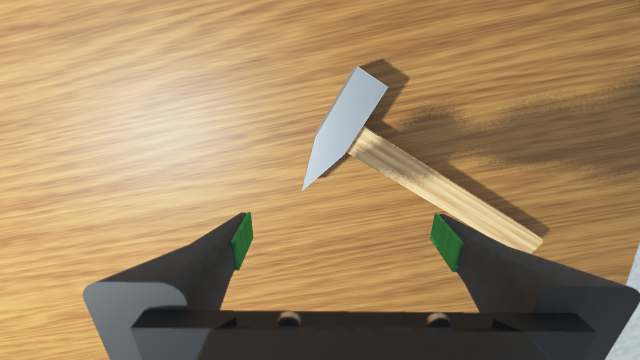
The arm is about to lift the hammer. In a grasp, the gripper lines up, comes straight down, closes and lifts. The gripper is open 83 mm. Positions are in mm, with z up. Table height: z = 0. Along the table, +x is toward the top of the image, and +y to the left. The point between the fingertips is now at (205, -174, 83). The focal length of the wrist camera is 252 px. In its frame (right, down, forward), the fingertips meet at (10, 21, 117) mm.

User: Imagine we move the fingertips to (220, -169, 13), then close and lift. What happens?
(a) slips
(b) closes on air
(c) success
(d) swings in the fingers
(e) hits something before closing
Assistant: e

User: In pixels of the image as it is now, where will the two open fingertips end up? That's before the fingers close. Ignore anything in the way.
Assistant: (269, 153) and (387, 154)

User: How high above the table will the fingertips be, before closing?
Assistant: 13 mm

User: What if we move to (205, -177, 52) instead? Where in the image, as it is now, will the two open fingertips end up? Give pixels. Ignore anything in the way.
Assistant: (272, 196) and (415, 197)

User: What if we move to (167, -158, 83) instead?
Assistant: (230, 289) and (390, 290)
